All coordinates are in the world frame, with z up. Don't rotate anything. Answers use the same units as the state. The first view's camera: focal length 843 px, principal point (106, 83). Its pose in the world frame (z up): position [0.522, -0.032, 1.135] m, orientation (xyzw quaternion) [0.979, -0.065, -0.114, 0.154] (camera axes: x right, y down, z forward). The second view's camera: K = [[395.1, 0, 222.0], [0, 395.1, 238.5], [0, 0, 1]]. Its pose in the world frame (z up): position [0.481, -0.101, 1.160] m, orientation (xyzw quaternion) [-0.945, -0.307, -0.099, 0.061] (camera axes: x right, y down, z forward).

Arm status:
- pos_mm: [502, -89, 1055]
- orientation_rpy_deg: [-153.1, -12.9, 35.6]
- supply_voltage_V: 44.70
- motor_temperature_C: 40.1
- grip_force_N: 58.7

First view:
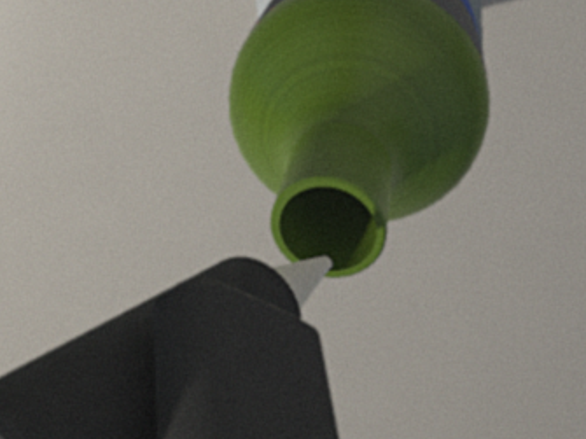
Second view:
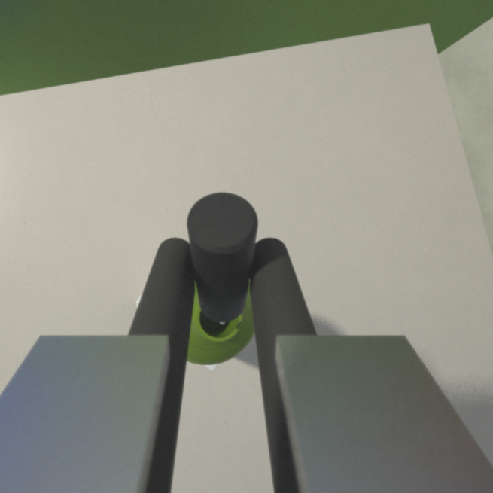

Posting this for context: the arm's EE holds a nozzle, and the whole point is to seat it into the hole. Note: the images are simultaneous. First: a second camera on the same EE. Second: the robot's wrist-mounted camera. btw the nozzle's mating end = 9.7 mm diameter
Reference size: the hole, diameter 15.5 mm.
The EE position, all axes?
[502, -89, 1055]

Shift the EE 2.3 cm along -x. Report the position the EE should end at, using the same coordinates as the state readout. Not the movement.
[479, -89, 1055]

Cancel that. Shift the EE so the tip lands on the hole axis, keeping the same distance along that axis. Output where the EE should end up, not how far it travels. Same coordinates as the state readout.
[501, -88, 1055]
